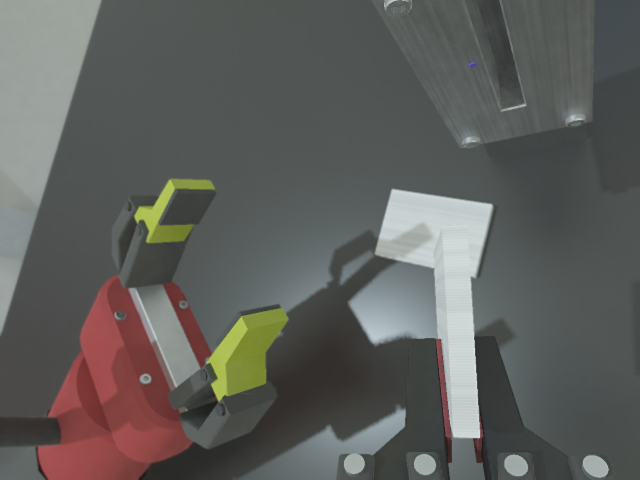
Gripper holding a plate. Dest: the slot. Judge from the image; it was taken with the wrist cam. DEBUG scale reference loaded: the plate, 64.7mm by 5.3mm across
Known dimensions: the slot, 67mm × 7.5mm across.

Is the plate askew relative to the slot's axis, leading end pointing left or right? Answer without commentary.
right

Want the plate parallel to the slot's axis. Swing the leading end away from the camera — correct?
yes

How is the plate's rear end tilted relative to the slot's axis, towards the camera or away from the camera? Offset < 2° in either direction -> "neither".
away

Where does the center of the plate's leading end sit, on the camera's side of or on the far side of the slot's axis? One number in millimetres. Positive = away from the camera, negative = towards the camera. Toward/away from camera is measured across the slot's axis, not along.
2.8

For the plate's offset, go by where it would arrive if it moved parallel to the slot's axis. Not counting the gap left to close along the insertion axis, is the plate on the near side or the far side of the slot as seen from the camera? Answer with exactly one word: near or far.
far

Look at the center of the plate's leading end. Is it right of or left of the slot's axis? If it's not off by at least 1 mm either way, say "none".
left

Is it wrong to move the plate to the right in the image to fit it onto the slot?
No

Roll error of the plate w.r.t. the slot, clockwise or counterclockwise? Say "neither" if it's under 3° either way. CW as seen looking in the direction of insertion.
clockwise

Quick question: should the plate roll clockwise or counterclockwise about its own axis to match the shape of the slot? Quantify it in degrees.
counterclockwise, 16°
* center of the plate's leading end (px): (446, 240)
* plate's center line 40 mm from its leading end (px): (454, 387)
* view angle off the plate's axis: 84°
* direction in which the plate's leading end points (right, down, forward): [-0.03, -0.99, 0.12]
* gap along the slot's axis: 51.9 mm
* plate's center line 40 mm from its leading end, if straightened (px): (458, 390)
